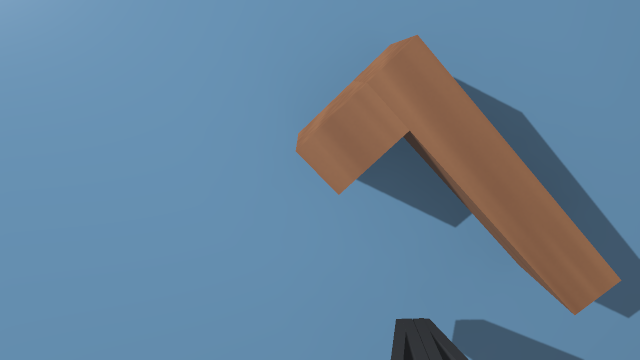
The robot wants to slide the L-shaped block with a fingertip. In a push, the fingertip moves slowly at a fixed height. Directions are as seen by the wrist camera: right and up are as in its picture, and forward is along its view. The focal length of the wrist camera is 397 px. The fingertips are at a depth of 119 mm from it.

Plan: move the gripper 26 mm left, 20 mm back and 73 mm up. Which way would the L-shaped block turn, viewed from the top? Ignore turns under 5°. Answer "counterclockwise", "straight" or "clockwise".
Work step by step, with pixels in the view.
The push goes from [411, 333] to [325, 71].
In the view, it goes mostly up.
The center of mass is at [451, 165]. Projected to the push's height, it's at [456, 168].
The push's line passes left of the center of mass.
Pushing up, left of the center of mass, turns it clockwise.
Answer: clockwise
